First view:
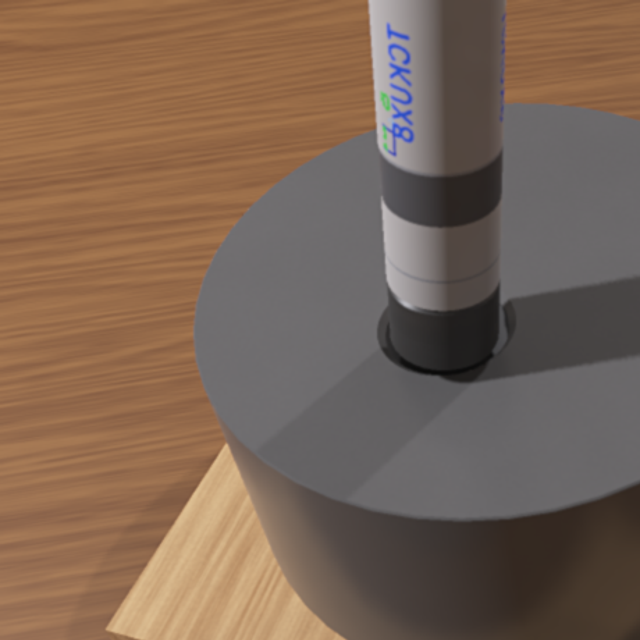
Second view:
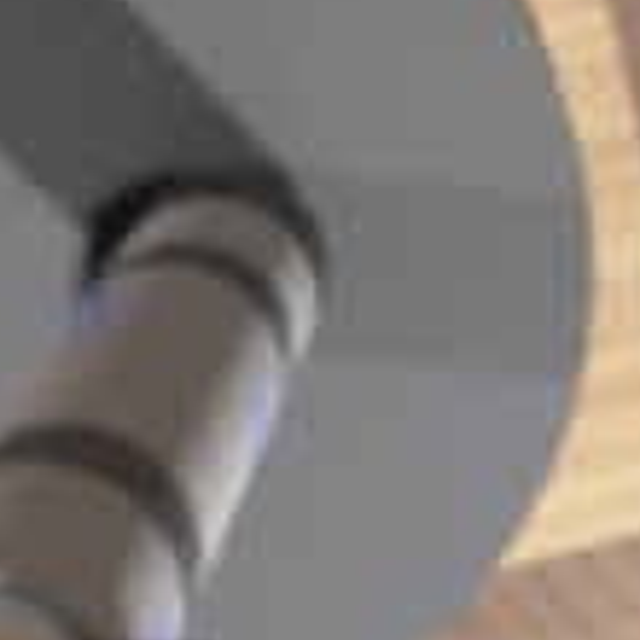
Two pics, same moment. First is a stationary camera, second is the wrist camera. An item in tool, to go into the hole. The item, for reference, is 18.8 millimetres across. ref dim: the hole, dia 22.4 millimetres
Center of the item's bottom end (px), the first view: (445, 336)
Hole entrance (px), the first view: (446, 324)
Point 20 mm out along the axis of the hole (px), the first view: (431, 240)
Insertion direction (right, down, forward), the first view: [0.04, 0.69, 0.72]
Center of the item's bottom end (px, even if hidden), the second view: (234, 261)
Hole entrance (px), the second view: (189, 286)
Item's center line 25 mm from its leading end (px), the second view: (196, 326)
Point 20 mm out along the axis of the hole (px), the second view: (180, 351)
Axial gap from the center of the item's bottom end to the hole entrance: 2.7 mm
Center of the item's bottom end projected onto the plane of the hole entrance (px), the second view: (234, 253)
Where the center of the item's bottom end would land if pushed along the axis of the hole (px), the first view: (447, 346)
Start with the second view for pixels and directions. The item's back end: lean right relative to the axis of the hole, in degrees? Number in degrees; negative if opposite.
-6
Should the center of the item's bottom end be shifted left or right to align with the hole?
Left
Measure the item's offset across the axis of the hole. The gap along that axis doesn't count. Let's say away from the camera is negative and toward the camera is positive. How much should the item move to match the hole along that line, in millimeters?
-3.8 mm
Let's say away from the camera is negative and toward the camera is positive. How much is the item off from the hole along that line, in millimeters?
+3.8 mm
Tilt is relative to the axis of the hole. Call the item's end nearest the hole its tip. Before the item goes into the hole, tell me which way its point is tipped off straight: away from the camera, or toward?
Away
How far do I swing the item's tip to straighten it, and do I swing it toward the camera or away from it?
3°, toward the camera
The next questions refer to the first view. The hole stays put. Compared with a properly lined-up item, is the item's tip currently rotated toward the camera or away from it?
The tip is rotated 2° toward the camera.
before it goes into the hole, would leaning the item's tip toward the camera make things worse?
yes
